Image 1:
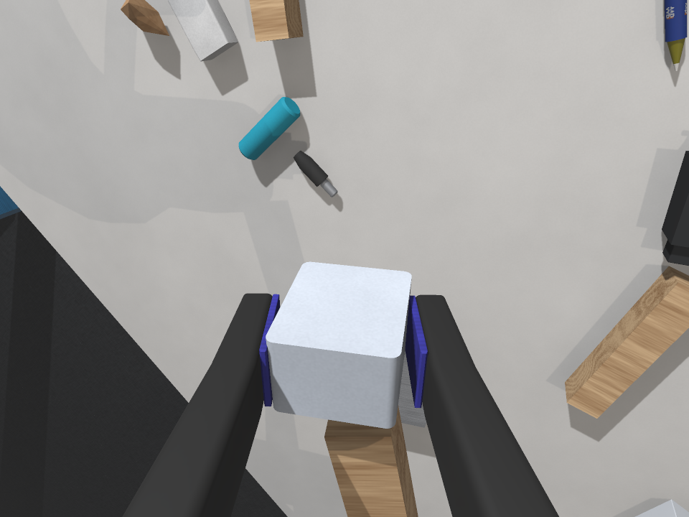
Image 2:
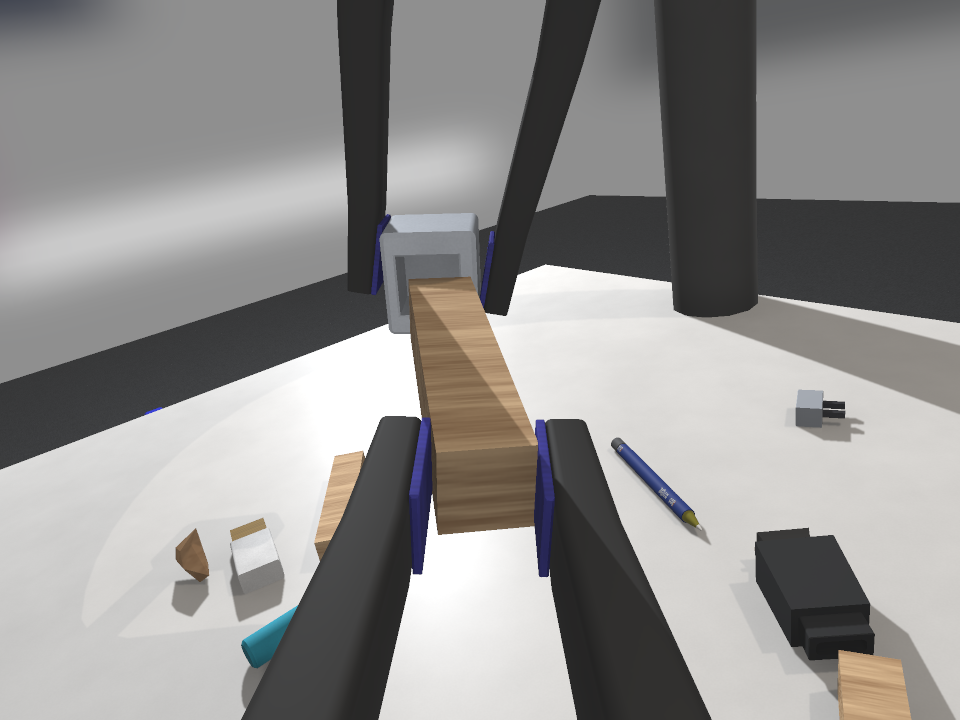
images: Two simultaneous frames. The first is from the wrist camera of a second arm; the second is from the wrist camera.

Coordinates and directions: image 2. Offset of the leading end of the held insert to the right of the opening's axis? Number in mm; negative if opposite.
5.2
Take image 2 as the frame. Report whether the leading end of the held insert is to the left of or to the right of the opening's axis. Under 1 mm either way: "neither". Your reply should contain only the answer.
right
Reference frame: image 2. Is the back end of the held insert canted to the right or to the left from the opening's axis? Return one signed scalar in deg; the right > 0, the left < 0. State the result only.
10
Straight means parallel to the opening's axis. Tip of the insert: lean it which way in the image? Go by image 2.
Right
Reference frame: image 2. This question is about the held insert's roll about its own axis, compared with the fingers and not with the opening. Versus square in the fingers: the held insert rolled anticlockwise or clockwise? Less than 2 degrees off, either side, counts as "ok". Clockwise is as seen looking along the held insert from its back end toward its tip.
ok
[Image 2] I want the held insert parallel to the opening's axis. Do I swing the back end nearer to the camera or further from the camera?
further
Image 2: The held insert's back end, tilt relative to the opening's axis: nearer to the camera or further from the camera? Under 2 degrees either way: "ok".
nearer
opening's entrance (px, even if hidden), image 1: [343, 372]
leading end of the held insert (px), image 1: [361, 410]
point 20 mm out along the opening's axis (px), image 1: [343, 421]
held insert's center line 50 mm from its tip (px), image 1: [384, 513]
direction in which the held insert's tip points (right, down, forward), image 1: [-0.18, -0.86, -0.48]
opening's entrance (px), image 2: [428, 286]
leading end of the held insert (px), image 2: [440, 306]
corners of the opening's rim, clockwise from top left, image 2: [394, 257], [458, 255], [461, 314], [400, 316]
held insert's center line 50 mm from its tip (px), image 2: [459, 382]
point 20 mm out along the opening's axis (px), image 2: [421, 309]
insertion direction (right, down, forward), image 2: [0.03, -0.45, 0.89]
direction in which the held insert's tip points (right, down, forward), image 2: [-0.15, -0.44, 0.89]
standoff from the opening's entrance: 15.4 mm
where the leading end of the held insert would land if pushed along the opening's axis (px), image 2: [444, 289]
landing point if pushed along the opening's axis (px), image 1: [361, 372]
